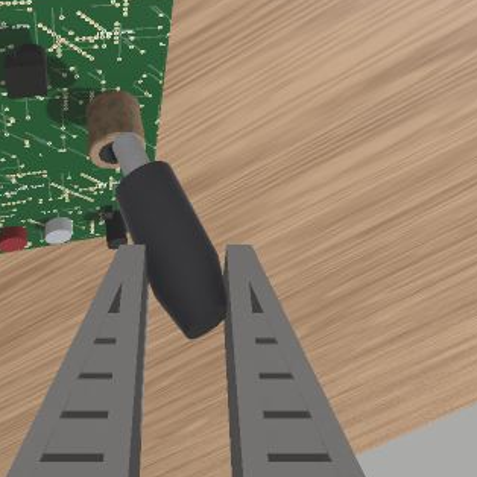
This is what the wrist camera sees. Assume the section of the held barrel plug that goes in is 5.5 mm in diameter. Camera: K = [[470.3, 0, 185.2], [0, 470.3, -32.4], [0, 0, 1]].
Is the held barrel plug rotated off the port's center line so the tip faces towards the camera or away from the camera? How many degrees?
away, 1°
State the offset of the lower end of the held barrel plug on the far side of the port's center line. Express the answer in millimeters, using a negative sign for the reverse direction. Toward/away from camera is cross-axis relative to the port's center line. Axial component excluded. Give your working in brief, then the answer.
Tip at (123, 138), port at (117, 152)
Gap along the axis ≈ 3.0 mm
Pushed straight in, it lands at (121, 126)
Its miss has a component of 24.0 px towards the camera
Scale that way ≈ 2.91 px/mm
Offset = 24.0 / 2.91 = 8.2 mm
Answer: -8.2
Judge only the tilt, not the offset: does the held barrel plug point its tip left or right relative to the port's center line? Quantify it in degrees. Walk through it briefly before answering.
Tip at (123, 138)
30 mm back along its center line: (191, 283)
If it were straight, that would be at (145, 303)
The difference has a component of 48.6 px right
At about 6.49 px/mm, that's 48.6 / 6.49 = 7.5 mm
Its rear end leans asin(7.5 / 30) = 14° that way, so its tip points left
Answer: left, 14°
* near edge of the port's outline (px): (116, 143)
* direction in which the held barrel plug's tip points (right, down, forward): [-0.45, -0.49, 0.74]
